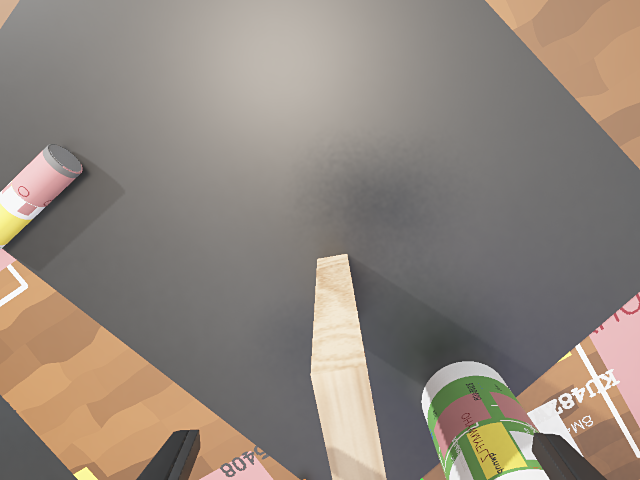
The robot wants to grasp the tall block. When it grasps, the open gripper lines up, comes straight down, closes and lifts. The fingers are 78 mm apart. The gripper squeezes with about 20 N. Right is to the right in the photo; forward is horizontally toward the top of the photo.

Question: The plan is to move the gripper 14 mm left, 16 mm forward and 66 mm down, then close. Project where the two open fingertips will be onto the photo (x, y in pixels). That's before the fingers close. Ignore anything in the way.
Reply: (207, 281) and (418, 283)

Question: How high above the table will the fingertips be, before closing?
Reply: 70 mm

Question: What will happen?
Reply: The fingers miss it, and close on air.
